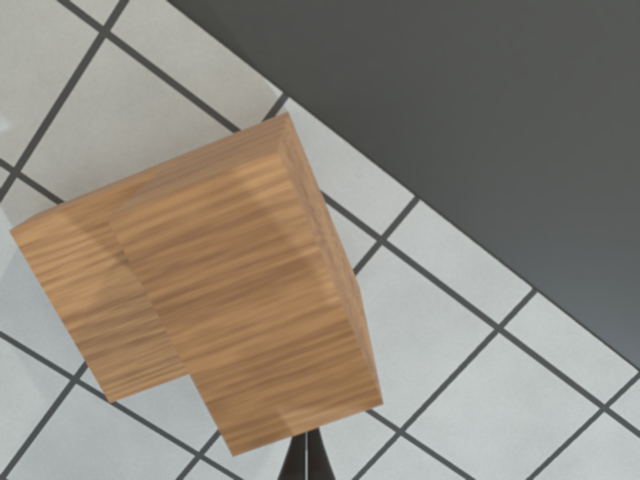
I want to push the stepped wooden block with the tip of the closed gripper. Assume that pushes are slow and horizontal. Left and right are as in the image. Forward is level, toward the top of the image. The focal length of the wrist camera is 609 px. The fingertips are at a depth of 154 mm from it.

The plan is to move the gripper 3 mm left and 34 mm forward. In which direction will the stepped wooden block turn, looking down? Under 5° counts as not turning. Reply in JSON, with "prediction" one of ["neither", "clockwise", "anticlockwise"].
{"prediction": "anticlockwise"}

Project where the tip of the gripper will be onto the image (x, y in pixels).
[292, 312]
